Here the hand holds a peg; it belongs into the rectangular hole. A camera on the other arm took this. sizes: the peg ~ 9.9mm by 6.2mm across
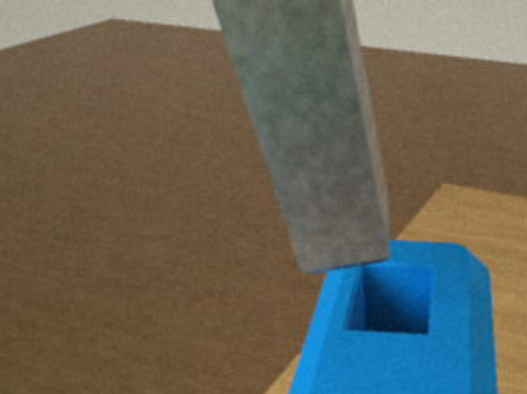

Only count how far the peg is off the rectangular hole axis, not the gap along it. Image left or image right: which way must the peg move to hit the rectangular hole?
Image right
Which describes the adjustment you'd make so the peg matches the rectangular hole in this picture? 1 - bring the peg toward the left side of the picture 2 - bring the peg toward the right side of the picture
2
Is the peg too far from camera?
No
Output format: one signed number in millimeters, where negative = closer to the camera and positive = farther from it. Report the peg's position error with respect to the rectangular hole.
-1.8
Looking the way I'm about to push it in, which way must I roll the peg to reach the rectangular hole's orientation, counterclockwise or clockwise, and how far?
Clockwise, 6°.
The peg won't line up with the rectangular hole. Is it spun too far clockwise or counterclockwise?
It's spun 6° too far counterclockwise.
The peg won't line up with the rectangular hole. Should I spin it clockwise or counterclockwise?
Spin it 6° clockwise.
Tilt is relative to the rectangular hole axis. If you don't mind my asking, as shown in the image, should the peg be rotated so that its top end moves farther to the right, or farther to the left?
Its top end should move 10° farther to the right.
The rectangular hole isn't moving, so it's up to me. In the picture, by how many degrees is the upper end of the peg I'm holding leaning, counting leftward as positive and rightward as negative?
10°
